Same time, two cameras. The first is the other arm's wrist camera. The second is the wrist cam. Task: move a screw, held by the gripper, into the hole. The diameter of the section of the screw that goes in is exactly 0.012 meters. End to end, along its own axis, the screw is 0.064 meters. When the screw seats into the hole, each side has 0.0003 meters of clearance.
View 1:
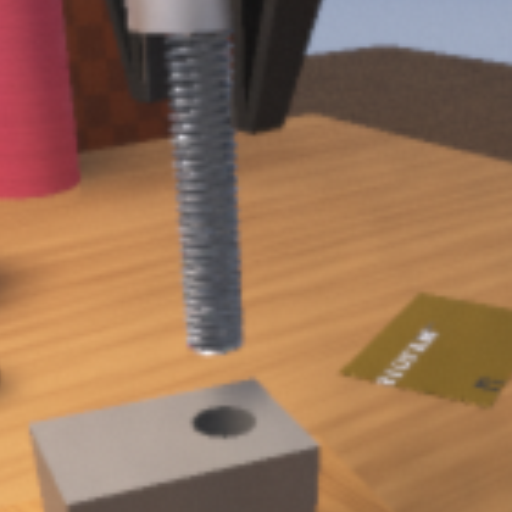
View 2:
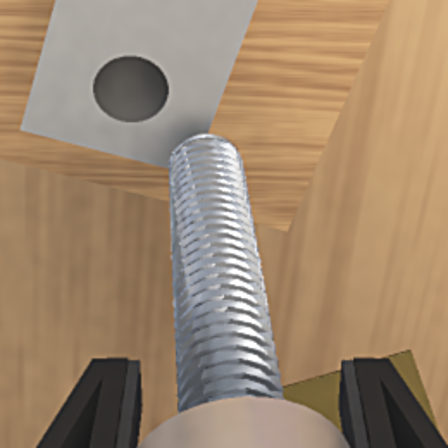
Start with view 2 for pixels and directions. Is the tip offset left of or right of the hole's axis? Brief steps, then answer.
Tip at [205, 163], hole at [131, 89]
Gap along the axis ≈ 9.5 mm
Pushed straight in, it lands at [204, 132]
Its miss has a component of 76.0 px right
Scale that way ≈ 5.9 px/mm
Offset = 76.0 / 5.9 = 12.9 mm
Answer: right
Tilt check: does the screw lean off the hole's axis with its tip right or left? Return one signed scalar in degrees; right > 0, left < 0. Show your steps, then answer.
Tip at [205, 163]
50 mm back along its center line: [234, 431]
If it were straight, that would be at [211, 432]
The difference has a component of 22.6 px right
At about 9.53 px/mm, that's 22.6 / 9.53 = 2.4 mm
Its tail end leans asin(2.4 / 50) = 3° that way, so its tip points left
Answer: -3
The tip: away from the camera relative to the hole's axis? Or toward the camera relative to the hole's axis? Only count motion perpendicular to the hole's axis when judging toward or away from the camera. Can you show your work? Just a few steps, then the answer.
View 2: tip at [205, 163], hole at [131, 89]
View 1: tip at [215, 344], hole at [224, 421]
Let g be the gap along the axis, d the offset away from view 2's camera, and s the offset to the right in view 2
s ≈ 12.9 mm
In view 2 it looks 10.0 mm out along the axis: 0.48 g + 0.87 d - 0.09 s = 10.0
In view 1 it looks 15.5 mm out along the axis: 0.87 g + 0.29 d + 0.39 s = 15.5
Solving: g = 9.5 mm, d = 7.6 mm
Answer: away
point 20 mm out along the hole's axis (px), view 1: [222, 324]
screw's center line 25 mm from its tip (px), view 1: [208, 217]
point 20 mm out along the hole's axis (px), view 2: [121, 156]
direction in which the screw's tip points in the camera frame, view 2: [-0.08, -0.39, 0.92]
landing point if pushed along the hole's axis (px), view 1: [216, 387]
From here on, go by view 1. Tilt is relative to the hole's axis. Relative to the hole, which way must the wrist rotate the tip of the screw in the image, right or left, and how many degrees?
Left, 2 degrees
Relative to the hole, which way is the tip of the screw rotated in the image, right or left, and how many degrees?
Right, 2 degrees
